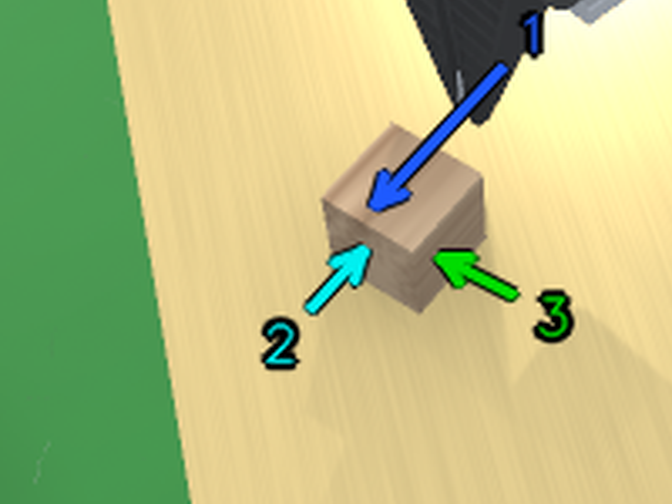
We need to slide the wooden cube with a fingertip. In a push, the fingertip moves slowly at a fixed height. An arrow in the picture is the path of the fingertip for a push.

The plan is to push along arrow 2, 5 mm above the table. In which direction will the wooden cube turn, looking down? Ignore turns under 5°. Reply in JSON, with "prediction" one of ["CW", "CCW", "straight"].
{"prediction": "CW"}
